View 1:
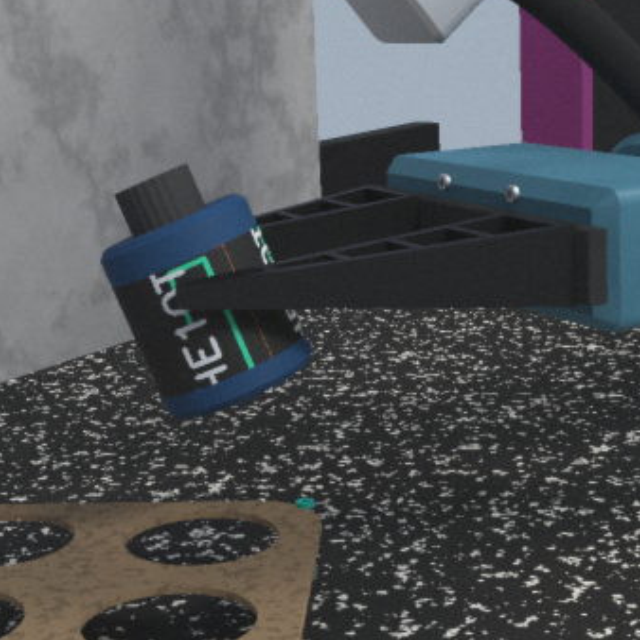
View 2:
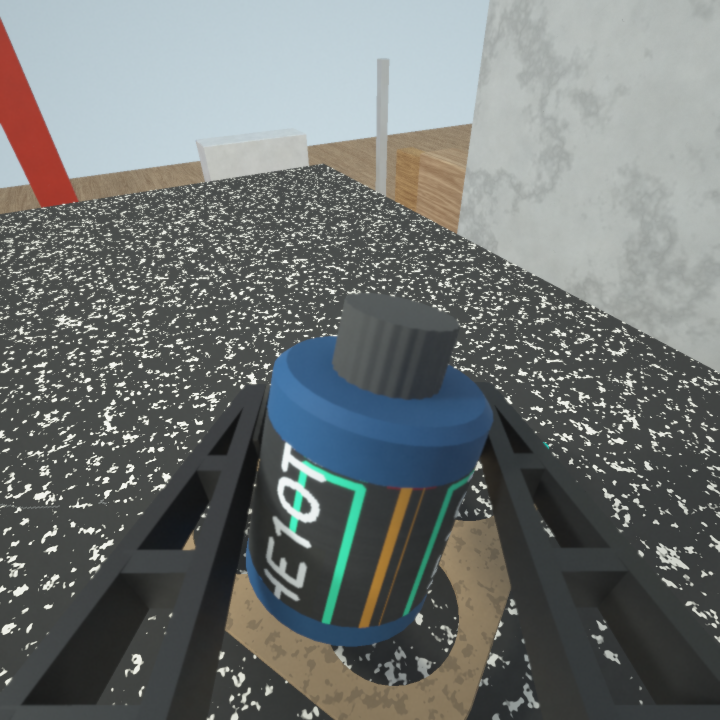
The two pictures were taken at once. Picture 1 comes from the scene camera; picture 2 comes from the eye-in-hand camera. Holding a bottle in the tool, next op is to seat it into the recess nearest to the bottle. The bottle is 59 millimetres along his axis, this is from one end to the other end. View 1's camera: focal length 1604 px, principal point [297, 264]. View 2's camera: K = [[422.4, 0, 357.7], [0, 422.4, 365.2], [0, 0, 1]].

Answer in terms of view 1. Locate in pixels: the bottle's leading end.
[243, 388]
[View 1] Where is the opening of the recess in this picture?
[201, 537]
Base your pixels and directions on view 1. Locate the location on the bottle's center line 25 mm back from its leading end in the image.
[204, 300]
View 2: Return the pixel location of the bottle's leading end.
[337, 561]
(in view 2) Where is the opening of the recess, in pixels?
[389, 602]
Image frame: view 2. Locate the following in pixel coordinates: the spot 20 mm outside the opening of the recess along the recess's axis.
[392, 571]
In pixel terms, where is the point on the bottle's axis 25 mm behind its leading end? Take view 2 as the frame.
[361, 471]
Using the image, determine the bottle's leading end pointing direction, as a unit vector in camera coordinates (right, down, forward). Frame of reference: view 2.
[-0.21, 0.91, 0.37]
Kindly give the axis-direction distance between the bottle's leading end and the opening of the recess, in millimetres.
43
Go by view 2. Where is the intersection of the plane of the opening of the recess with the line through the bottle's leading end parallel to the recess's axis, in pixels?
[344, 632]
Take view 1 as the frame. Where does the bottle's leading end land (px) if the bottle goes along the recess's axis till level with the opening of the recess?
[251, 546]
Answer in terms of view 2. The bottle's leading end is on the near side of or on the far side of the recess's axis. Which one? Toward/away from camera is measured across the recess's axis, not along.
Near side
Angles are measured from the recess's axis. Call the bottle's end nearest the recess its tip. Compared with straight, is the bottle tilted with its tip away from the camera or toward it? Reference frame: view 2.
It's tilted with its tip toward the camera.
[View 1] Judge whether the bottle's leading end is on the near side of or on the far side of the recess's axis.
Near side
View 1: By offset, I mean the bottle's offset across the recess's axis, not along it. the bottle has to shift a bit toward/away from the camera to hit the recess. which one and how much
away, 9 mm
